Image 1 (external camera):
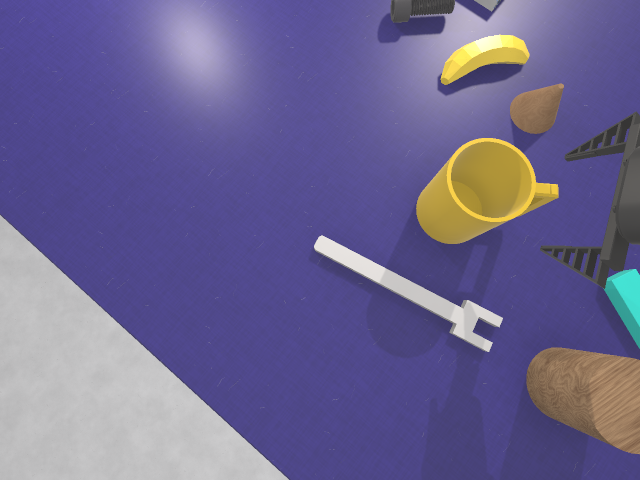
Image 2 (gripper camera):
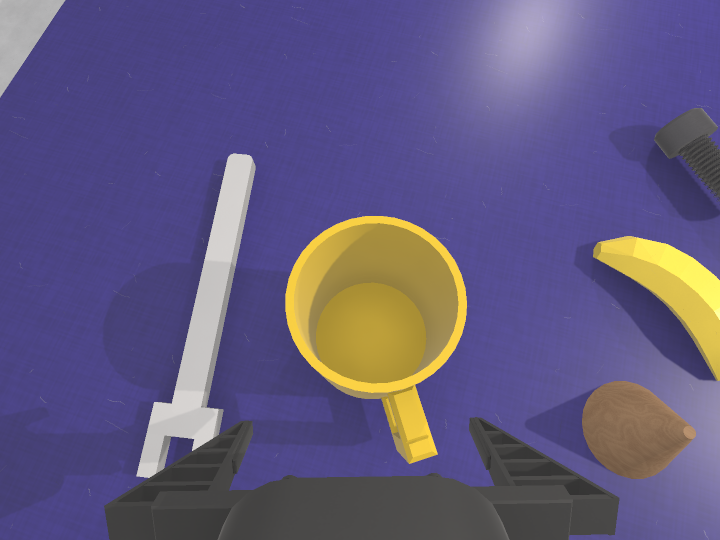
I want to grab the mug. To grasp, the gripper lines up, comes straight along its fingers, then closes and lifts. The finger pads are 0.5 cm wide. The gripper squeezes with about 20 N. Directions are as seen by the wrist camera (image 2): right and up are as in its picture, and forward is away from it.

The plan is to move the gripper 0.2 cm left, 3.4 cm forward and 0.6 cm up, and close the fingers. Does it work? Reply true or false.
true

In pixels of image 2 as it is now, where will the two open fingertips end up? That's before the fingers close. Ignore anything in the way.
(267, 385) and (445, 383)
